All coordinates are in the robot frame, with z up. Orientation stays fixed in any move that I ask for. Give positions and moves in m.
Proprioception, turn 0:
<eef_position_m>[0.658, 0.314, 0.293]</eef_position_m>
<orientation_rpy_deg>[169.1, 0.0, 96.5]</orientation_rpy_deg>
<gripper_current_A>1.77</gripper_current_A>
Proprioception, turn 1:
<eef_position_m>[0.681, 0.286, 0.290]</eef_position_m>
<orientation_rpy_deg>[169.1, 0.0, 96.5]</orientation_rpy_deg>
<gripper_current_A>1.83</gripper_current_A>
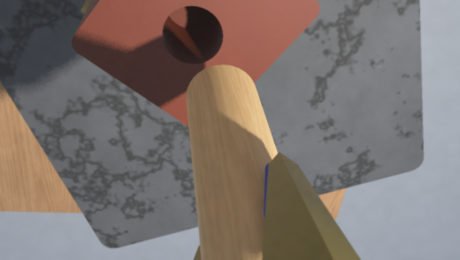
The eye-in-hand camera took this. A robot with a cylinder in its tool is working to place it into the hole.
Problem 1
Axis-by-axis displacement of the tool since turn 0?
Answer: [0.023, -0.028, -0.003]
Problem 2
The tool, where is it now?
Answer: [0.681, 0.286, 0.290]
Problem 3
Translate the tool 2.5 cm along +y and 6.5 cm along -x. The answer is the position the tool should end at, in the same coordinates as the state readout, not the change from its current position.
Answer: [0.616, 0.311, 0.290]
